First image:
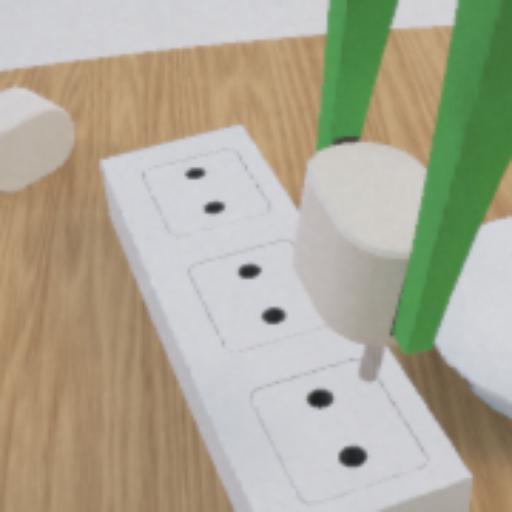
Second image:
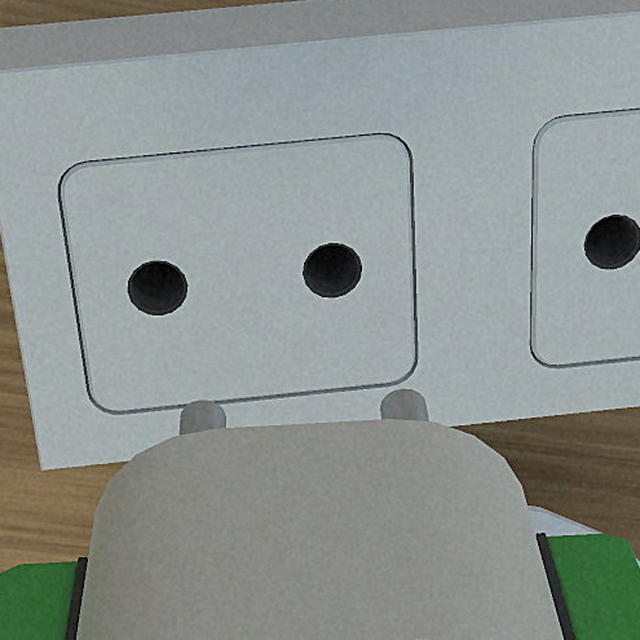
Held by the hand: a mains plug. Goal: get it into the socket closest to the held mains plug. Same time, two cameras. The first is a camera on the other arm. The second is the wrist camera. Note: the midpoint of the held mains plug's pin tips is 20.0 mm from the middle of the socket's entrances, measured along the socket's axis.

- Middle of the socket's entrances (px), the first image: (336, 426)
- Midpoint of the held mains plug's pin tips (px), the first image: (350, 344)
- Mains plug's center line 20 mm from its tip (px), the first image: (366, 274)
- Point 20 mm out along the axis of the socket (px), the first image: (333, 362)
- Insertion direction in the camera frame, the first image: [-0.01, 0.72, 0.70]
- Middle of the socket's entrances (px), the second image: (245, 279)
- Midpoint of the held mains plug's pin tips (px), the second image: (302, 409)
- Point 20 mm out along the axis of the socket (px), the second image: (259, 363)
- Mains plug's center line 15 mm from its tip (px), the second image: (309, 519)
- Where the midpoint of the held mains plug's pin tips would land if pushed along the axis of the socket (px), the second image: (282, 320)
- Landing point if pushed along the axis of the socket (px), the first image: (351, 408)
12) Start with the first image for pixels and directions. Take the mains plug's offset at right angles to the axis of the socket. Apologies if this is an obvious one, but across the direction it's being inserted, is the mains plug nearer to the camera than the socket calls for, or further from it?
further
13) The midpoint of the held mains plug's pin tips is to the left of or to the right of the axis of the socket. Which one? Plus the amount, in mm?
3.7 mm right
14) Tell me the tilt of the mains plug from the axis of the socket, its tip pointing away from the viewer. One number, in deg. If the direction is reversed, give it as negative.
1
